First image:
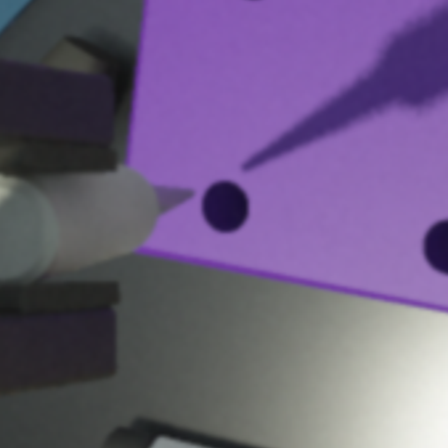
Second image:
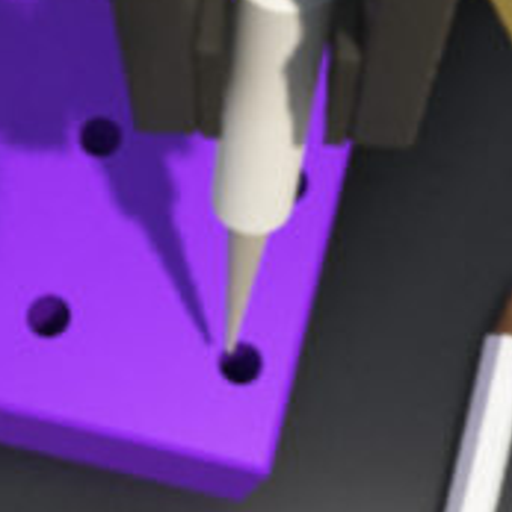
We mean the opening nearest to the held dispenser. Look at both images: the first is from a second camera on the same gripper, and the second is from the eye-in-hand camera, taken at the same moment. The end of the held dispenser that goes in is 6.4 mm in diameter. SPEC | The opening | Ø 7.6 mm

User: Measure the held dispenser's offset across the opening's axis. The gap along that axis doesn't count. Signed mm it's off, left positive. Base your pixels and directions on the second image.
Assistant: 3 mm
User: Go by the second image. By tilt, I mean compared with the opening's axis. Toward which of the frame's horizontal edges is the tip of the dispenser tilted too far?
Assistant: Toward the bottom edge
